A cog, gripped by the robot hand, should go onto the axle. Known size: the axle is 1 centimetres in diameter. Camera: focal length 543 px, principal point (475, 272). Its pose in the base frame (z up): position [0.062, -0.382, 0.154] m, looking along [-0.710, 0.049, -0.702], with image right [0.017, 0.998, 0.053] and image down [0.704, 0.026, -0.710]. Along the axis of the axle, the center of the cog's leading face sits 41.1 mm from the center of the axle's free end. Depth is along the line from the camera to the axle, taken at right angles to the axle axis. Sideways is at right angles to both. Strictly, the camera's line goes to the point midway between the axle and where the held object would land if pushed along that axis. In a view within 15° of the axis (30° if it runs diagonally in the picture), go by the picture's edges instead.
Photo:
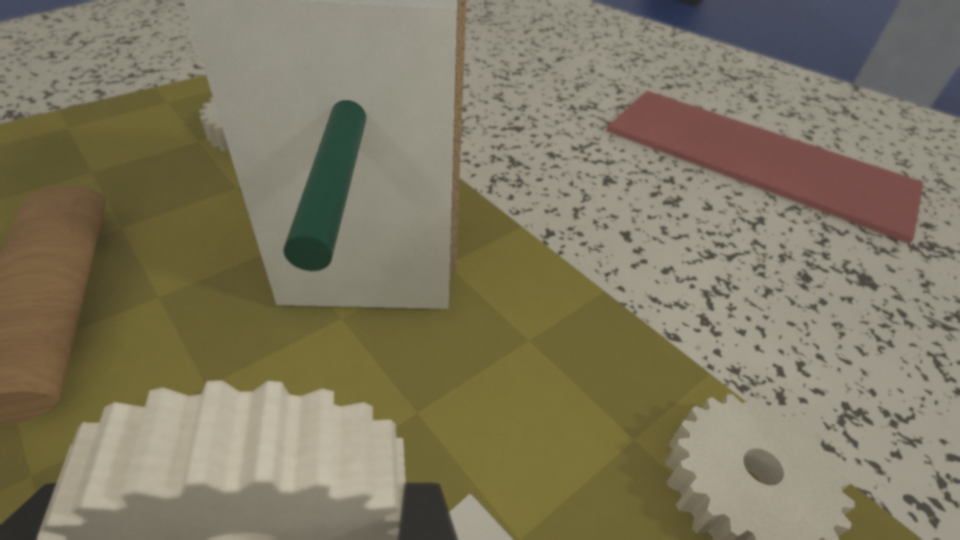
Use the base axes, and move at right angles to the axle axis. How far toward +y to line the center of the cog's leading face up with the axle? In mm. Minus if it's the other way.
2
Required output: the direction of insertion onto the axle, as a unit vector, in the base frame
[-1.00, 0.00, 0.00]
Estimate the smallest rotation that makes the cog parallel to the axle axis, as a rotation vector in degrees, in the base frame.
[0, -4, -7]
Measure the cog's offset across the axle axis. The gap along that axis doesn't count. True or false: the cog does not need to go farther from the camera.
True
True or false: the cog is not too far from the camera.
False
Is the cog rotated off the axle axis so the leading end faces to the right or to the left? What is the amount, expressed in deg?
left, 8 deg
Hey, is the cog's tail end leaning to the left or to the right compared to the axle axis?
right
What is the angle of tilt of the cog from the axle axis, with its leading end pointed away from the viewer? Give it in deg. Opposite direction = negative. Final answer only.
-1
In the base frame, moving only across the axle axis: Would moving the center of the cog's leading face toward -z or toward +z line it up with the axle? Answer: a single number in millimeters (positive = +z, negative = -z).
8
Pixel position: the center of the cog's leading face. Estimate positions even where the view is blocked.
(251, 458)
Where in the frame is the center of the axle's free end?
(307, 254)
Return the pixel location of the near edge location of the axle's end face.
(312, 237)
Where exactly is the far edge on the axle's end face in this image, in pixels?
(303, 270)
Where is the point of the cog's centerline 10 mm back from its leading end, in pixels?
(243, 522)
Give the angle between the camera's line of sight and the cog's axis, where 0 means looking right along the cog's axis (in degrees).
67 deg
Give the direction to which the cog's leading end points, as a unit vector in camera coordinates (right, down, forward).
[-0.14, -0.75, 0.65]
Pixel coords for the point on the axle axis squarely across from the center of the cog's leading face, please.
(254, 435)
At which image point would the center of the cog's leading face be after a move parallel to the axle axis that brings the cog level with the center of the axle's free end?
(303, 279)
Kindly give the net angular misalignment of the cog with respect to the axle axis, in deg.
8 deg
